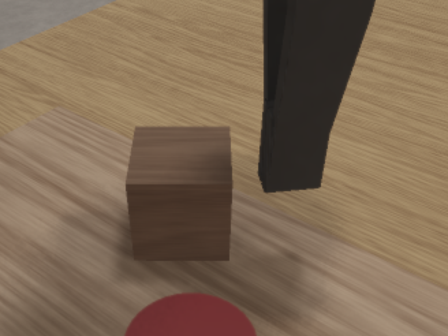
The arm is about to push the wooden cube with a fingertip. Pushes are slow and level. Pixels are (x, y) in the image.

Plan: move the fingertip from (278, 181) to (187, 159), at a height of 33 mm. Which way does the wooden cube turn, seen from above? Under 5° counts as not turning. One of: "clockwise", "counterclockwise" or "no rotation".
counterclockwise
